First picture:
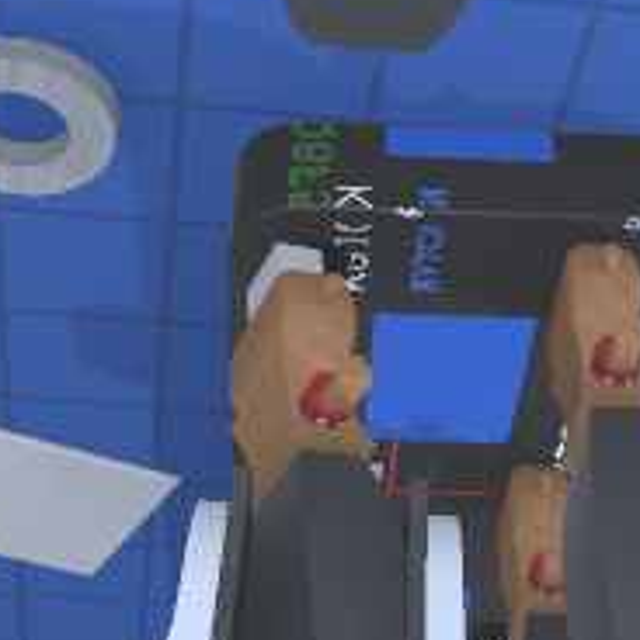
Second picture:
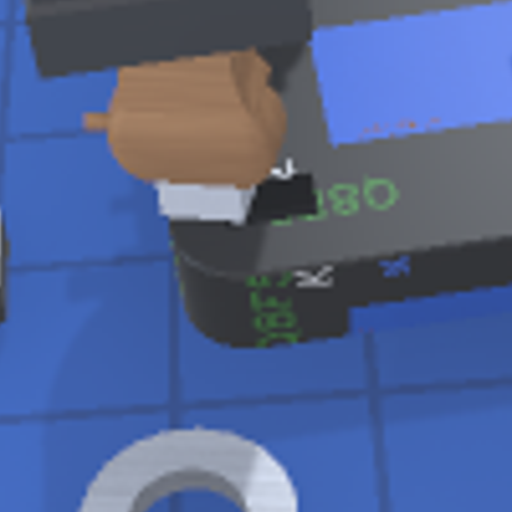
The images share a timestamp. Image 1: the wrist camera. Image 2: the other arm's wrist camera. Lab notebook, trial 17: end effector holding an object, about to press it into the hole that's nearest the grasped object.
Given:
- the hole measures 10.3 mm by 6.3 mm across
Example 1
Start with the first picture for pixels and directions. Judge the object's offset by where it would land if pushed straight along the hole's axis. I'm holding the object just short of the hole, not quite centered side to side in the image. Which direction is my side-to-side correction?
Rightward.

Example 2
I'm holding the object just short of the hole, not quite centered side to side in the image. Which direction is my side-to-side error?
Leftward.

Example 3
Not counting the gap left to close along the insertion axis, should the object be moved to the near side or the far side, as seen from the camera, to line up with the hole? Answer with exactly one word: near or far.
far

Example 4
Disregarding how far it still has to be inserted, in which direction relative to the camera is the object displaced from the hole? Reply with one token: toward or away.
toward

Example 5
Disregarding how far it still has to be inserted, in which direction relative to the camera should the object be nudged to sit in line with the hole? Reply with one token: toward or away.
away

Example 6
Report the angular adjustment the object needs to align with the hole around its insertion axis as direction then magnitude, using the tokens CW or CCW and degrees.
CCW 20

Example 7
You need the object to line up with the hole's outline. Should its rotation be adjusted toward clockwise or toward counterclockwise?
It should be adjusted toward counterclockwise.

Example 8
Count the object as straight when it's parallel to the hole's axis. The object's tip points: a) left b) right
a

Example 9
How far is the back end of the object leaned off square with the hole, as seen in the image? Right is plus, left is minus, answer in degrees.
7°

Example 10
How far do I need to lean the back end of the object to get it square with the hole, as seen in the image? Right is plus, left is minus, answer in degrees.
-7°

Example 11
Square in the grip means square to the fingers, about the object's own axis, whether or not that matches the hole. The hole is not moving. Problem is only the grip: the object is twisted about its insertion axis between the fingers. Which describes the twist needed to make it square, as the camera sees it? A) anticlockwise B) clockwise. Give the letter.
A
